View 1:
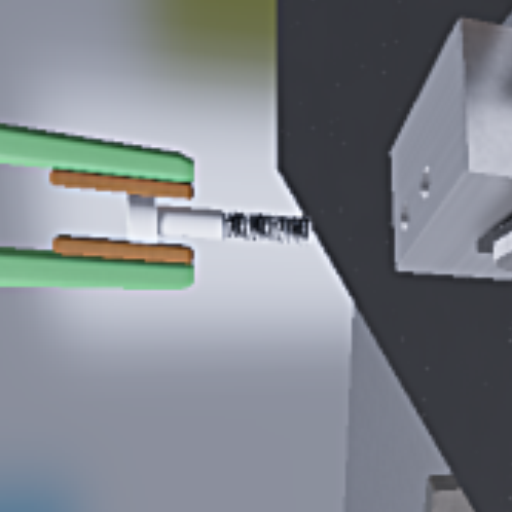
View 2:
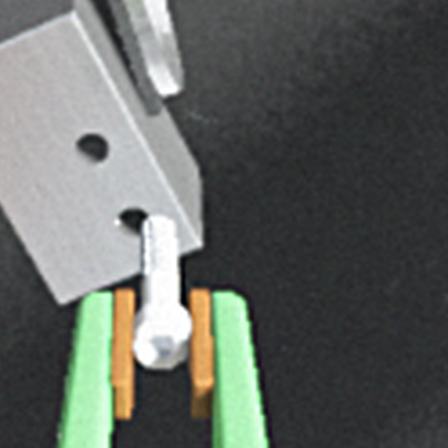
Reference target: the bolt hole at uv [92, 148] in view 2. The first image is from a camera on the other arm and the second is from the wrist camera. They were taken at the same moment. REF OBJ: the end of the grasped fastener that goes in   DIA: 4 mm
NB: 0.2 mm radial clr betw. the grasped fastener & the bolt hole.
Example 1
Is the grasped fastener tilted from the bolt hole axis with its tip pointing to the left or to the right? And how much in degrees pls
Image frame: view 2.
left, 1°
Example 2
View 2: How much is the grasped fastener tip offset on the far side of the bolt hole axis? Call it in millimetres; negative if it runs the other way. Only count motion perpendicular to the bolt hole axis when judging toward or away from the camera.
2.1
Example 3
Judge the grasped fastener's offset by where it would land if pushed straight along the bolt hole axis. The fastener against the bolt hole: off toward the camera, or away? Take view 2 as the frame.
away
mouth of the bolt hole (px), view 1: [425, 183]
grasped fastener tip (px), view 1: [309, 230]
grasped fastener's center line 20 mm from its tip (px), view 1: [153, 219]
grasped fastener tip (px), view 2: [157, 231]
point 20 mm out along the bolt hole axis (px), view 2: [85, 232]
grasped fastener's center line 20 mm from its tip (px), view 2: [161, 329]
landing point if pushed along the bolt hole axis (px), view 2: [157, 166]
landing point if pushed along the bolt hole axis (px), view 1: [416, 240]
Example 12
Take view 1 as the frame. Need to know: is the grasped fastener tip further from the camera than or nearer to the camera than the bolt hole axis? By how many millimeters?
further, 2.7 mm
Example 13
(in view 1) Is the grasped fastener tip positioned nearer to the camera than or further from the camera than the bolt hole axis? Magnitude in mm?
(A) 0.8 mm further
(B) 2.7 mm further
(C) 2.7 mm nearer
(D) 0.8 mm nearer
B
